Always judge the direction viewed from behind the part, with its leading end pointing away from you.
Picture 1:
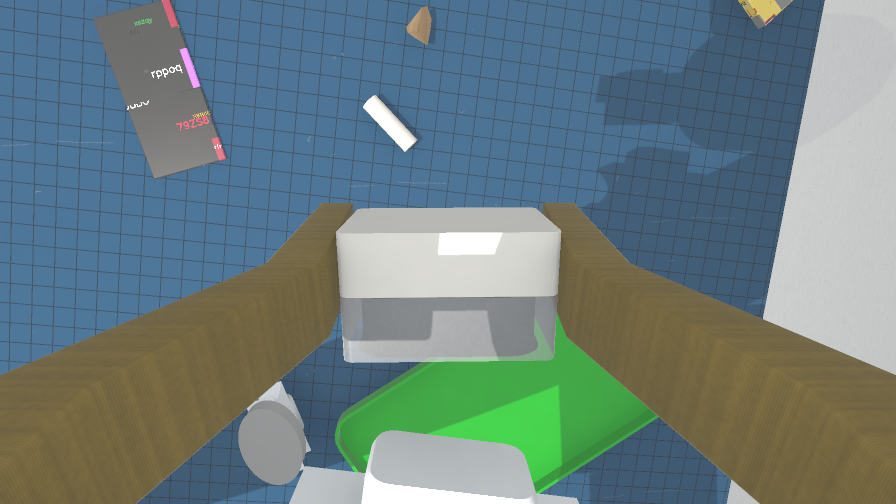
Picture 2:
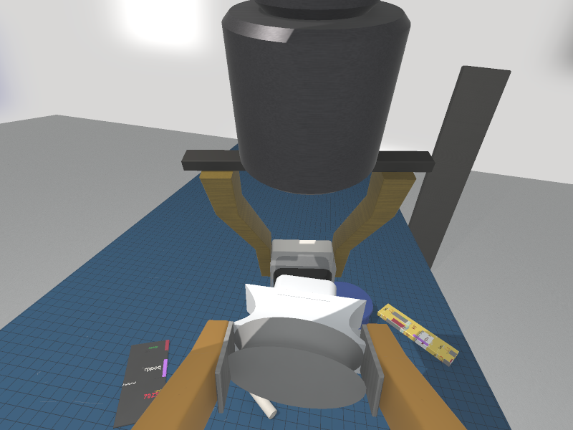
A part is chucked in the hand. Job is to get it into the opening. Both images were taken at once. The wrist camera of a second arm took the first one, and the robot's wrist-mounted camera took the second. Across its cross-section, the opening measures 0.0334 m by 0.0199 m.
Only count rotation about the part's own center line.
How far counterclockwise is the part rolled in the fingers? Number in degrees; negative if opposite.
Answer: -0.3

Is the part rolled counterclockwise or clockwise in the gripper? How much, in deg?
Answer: clockwise, 0.3°
